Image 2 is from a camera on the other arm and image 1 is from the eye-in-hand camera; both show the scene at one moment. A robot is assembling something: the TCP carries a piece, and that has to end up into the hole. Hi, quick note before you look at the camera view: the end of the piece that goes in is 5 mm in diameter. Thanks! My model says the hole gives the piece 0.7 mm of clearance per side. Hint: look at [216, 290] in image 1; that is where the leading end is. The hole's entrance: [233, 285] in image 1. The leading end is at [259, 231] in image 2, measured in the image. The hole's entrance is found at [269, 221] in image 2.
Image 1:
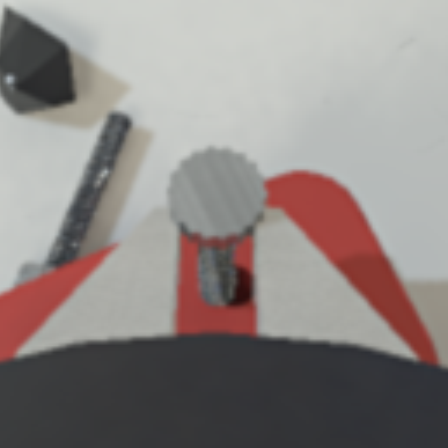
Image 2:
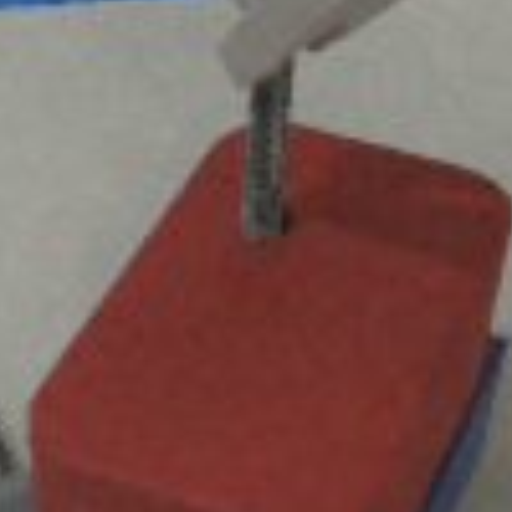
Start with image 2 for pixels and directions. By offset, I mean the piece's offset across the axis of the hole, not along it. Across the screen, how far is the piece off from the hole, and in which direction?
1.1 mm to the left
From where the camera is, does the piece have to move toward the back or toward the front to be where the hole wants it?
back
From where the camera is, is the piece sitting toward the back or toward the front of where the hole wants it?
front
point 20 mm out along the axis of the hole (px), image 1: [235, 235]
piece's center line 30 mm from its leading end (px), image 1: [216, 212]
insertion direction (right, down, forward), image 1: [0.00, 0.38, 0.93]
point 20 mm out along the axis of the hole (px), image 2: [281, 82]
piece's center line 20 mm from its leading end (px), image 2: [270, 91]
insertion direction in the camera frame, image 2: [0.01, 0.65, 0.76]
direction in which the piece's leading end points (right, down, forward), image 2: [0.01, 0.65, 0.76]
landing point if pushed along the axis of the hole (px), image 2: [259, 232]
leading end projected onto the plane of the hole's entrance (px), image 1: [216, 291]
